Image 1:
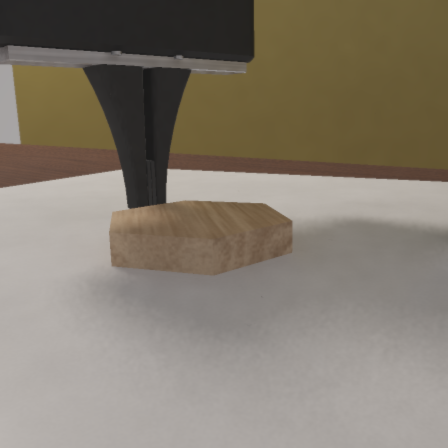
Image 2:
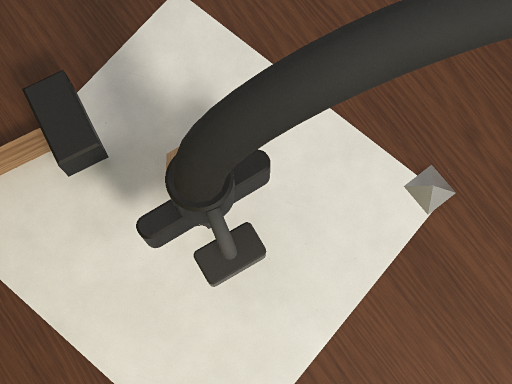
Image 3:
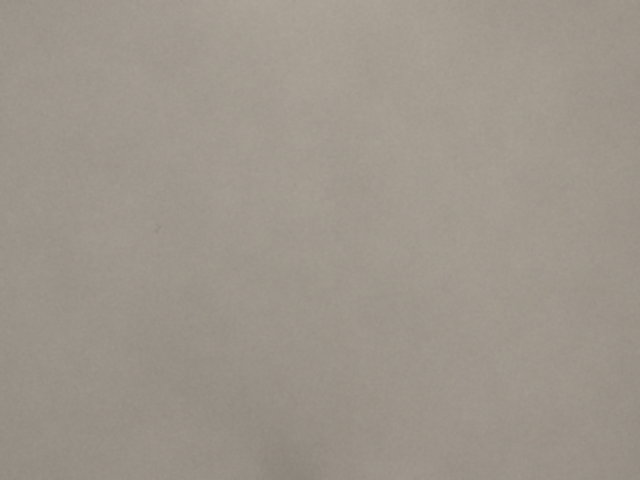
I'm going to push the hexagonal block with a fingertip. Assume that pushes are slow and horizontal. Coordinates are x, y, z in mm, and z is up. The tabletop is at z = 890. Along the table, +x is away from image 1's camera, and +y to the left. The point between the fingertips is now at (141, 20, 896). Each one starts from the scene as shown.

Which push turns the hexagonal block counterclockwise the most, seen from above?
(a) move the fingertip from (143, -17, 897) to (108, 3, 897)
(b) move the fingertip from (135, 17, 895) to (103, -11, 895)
(a)

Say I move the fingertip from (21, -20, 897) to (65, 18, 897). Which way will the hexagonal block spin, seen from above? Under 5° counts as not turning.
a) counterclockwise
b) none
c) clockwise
c

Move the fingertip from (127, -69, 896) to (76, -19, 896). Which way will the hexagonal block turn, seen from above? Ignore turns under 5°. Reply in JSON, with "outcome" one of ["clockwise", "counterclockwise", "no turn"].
{"outcome": "clockwise"}

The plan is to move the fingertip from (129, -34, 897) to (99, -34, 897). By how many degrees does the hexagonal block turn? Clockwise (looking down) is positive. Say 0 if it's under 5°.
22

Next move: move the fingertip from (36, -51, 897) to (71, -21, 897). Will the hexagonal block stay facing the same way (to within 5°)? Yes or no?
Yes

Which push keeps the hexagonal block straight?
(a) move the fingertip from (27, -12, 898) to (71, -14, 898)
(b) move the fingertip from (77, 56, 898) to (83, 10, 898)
(b)

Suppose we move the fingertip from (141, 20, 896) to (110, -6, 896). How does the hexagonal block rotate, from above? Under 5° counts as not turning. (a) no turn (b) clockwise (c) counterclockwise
b

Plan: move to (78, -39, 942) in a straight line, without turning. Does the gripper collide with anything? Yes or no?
No
